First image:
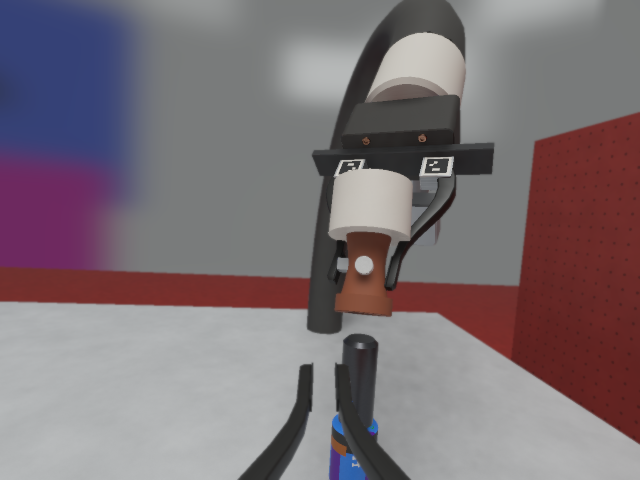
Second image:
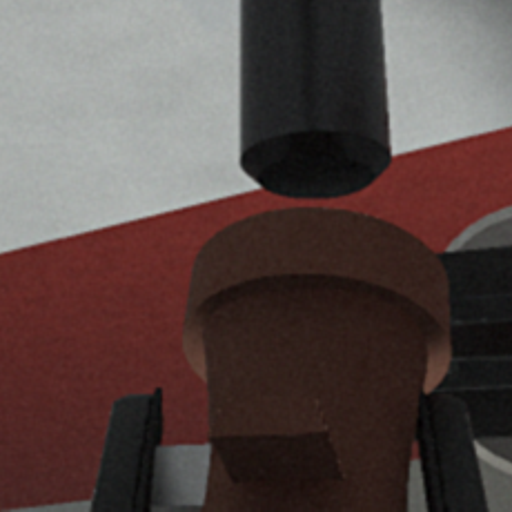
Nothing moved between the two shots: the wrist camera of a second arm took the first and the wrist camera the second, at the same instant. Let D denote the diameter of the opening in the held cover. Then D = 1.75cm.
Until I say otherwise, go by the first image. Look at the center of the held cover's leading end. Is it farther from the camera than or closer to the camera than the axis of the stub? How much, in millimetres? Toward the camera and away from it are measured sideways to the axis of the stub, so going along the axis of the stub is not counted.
0.0 mm
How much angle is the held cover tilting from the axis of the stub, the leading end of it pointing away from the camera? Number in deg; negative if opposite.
-18
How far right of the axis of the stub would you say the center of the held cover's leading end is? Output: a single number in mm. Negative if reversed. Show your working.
Leading end at (362,313), stub at (361,338)
Gap along the axis ≈ 12.0 mm
Pushed straight on, it lands at (361,338)
Its miss has a component of 0.0 px left
Scale that way ≈ 2.08 px/mm
Offset = 0.0 / 2.08 = 0.0 mm
Final answer: 0.0
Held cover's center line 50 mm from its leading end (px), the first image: (370,214)
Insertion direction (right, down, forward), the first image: [-0.06, 0.99, 0.08]
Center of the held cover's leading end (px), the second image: (319,284)
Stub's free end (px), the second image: (316,178)
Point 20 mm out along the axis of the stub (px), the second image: (321,360)
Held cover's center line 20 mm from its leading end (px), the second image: (309,464)
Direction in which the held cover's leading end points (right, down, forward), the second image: [0.07, -0.67, 0.74]
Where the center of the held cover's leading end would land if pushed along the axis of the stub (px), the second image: (316,178)
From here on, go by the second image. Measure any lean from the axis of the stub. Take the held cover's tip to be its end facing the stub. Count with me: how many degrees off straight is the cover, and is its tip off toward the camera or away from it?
17 degrees, away from the camera.
